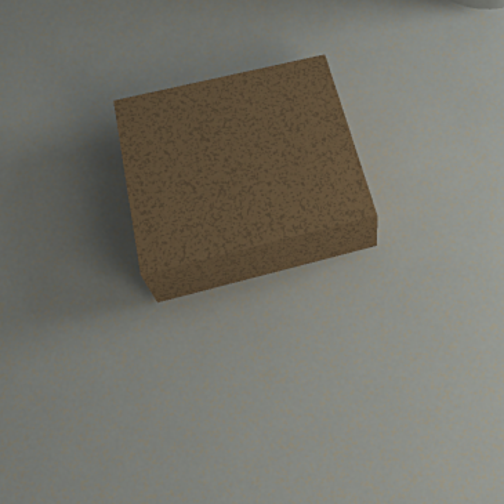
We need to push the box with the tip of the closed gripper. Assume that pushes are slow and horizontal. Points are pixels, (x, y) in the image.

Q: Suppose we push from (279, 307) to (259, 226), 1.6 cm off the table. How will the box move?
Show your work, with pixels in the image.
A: In the image, it goes mostly up.
The center of mass is at (244, 172).
The push's line passes through the center of mass.
Pushing up, through the center of mass, slides it with almost no turn.
Answer: It slides along with almost no turn.
